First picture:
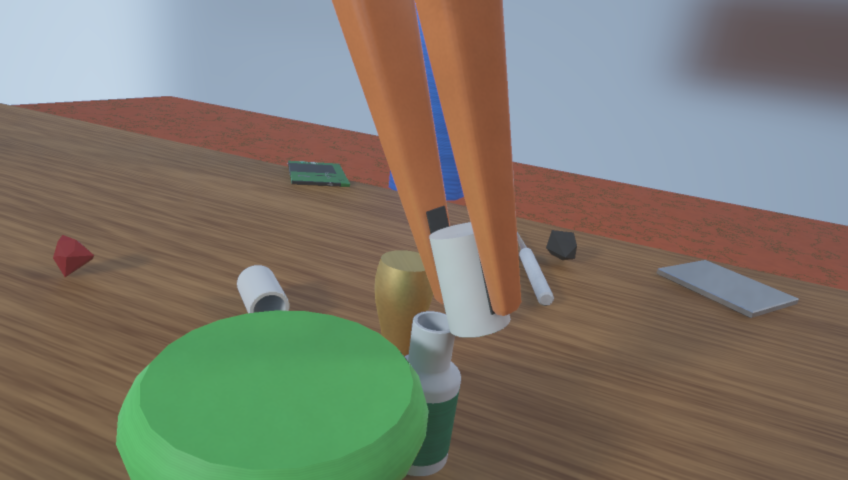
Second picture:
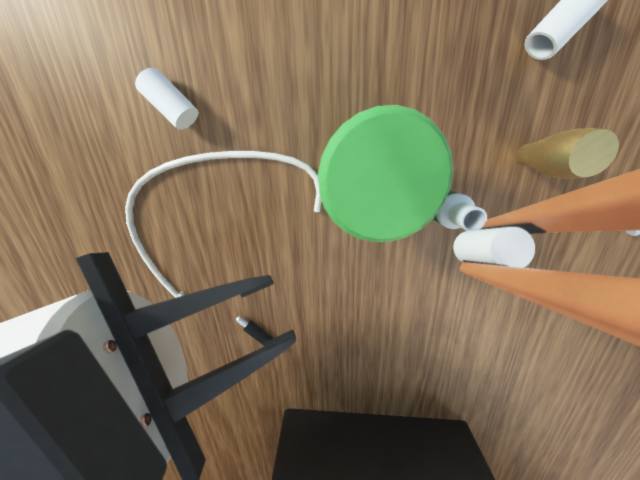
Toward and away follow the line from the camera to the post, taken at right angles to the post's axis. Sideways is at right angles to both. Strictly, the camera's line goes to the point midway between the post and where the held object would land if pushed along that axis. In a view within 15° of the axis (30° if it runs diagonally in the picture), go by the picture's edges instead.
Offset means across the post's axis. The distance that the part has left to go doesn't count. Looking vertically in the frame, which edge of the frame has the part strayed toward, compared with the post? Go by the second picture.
The bottom edge
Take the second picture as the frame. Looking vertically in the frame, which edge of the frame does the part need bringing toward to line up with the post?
The top edge
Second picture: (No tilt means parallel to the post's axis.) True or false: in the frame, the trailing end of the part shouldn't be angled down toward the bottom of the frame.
False
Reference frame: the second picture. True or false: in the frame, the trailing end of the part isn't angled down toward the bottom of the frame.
True
